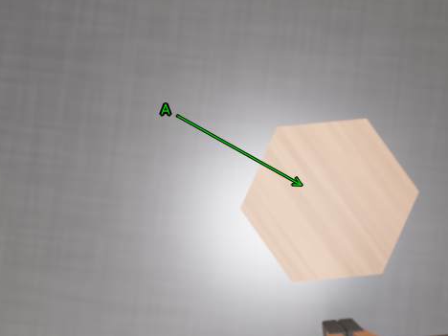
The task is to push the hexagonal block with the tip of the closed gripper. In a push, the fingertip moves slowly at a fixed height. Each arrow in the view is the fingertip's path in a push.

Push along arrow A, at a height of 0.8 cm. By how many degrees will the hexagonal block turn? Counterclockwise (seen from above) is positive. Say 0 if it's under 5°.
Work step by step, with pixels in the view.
The push goes from [177, 115] to [301, 185].
In the view, it goes mostly right.
The center of mass is at [327, 200].
The push's line passes through the center of mass.
Pushing right, through the center of mass, slides it with almost no turn.
Answer: 0
